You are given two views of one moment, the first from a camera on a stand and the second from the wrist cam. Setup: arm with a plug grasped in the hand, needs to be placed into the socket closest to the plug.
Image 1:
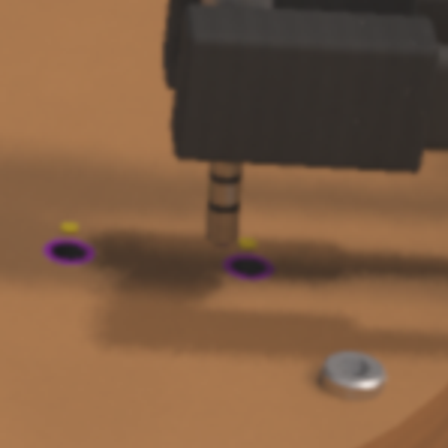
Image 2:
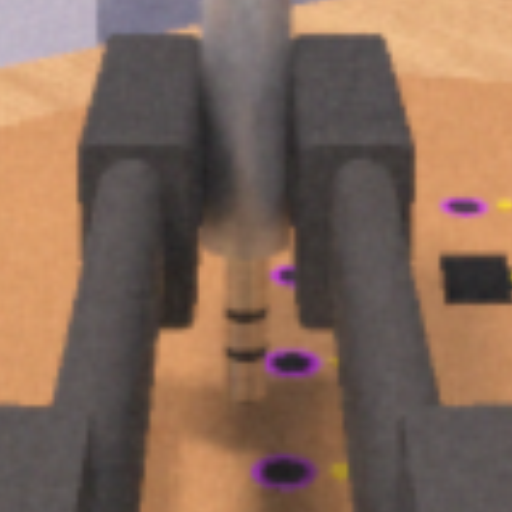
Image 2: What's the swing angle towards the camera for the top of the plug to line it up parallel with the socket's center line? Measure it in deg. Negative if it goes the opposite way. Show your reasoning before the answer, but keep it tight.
Tip at (245, 397)
30 mm back along its center line: (246, 52)
If it were straight, that would be at (245, 57)
The difference has a component of 6.2 px farther from the camera
At about 3.89 px/mm, that's 6.2 / 3.89 = 1.6 mm
Its top leans asin(1.6 / 30) = 3° that way, so its tip points closer to the camera
=> 3
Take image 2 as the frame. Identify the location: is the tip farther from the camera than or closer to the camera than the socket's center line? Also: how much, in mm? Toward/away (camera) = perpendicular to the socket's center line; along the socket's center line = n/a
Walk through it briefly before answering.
Image 2: tip at (245, 397), socket at (284, 472)
Image 1: tip at (221, 240), socket at (248, 267)
Let g be the gap along the axis, d the offset away from image 2's camera, and s the offset to the right in image 2
s ≈ -3.3 mm
In image 2 it looks 6.2 mm out along the axis: 0.85 g + 0.53 d + 0.01 s = 6.2
In image 1 it looks -3.2 mm across the axis (right is positive): -0.99 d - 0.13 s = -3.2
Solving: g = 5.0 mm, d = 3.7 mm
=> farther, 3.7 mm
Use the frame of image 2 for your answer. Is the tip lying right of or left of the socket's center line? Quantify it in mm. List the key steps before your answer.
Tip at (245, 397), socket at (284, 472)
Gap along the axis ≈ 5.1 mm
Pushed straight in, it lands at (245, 449)
Its miss has a component of 39.2 px left
Scale that way ≈ 11.85 px/mm
Offset = 39.2 / 11.85 = 3.3 mm
=> left, 3.3 mm
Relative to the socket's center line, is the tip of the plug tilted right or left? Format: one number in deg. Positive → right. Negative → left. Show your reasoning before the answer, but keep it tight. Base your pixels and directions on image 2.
Tip at (245, 397)
30 mm back along its center line: (246, 52)
If it were straight, that would be at (245, 57)
The difference has a component of 0.7 px right
At about 12.86 px/mm, that's 0.7 / 12.86 = 0.1 mm
Its top leans asin(0.1 / 30) = 0° that way
=> 0
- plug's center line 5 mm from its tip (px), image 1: (224, 199)
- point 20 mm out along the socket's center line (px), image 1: (270, 104)
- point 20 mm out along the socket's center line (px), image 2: (287, 255)
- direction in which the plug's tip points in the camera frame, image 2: [0.00, 0.97, 0.25]
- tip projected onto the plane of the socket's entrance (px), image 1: (216, 280)
